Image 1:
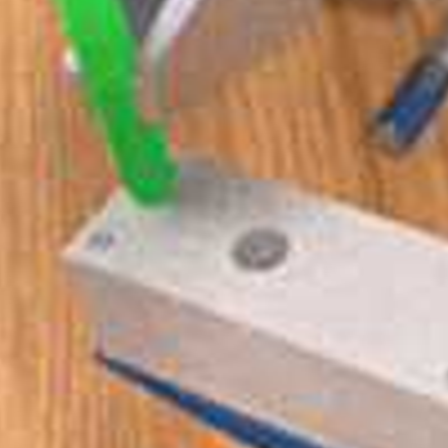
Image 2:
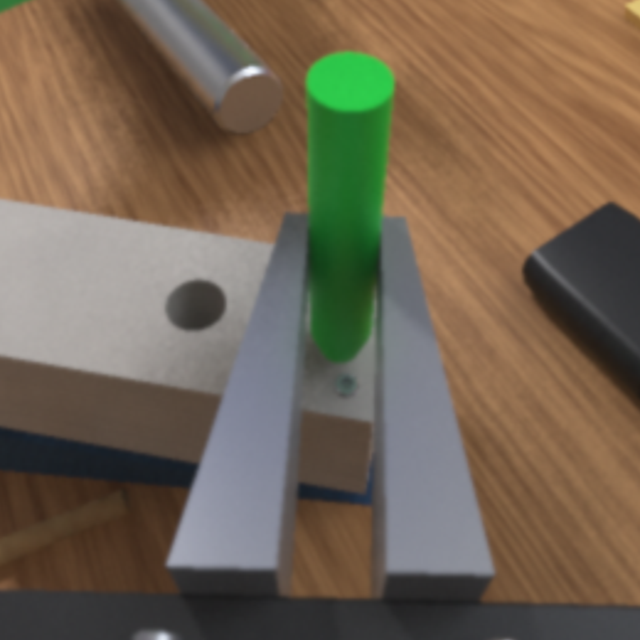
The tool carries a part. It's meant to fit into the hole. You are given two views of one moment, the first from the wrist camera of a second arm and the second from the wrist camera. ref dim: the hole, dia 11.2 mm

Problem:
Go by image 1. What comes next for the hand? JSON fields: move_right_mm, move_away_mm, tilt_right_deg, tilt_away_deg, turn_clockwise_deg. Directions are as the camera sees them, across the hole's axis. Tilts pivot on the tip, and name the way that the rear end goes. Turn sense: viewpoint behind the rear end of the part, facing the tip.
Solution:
{"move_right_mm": 16.7, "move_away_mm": -22.4, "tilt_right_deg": 0, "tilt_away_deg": 0, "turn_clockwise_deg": 0}
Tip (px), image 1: x=153, y=196
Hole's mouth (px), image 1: x=260, y=249
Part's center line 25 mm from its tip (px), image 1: x=122, y=104
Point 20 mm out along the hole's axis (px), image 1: x=240, y=175
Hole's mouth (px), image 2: x=196, y=304
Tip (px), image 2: x=340, y=345
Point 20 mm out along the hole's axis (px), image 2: x=183, y=238
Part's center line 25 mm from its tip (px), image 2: x=343, y=263
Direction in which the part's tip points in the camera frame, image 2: [-0.05, 0.66, 0.75]
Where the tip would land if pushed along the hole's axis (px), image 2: x=340, y=346
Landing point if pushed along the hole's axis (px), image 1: x=153, y=197
